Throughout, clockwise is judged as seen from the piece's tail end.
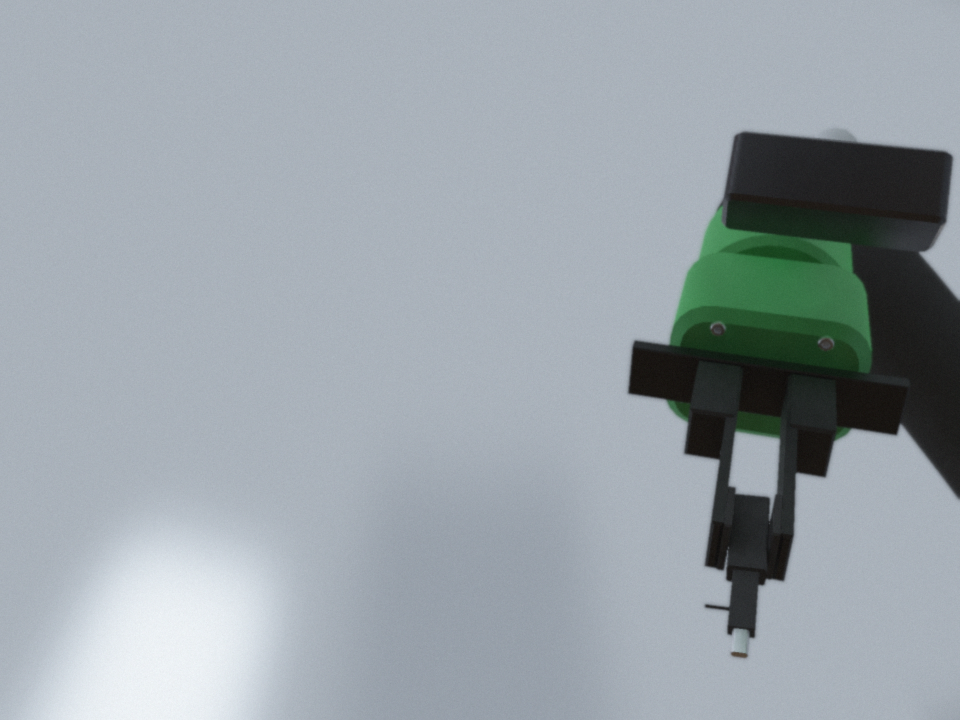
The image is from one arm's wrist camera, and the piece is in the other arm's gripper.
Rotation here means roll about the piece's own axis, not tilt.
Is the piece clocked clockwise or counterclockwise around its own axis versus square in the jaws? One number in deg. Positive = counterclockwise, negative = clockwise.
-5
